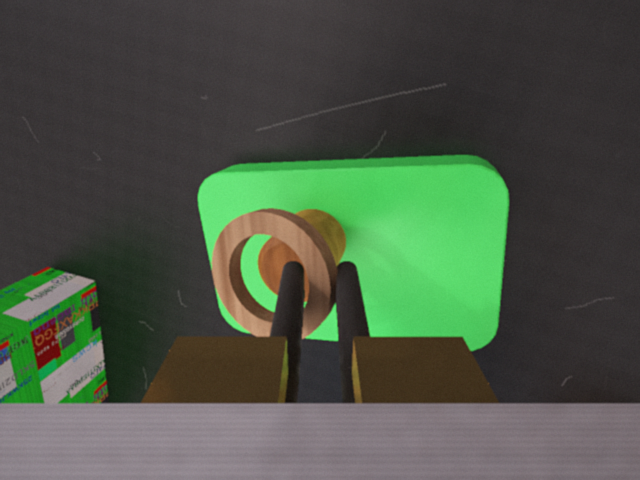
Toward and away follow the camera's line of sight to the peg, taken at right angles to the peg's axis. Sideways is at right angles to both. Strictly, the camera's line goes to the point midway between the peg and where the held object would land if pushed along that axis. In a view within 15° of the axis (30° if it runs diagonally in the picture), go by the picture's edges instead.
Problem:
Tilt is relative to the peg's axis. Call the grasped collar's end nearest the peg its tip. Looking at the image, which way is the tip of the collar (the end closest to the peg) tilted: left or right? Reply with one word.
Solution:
right
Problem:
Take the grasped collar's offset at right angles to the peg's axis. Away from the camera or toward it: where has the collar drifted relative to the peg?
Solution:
Toward it
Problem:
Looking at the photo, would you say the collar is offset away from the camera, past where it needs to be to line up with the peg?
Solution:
No
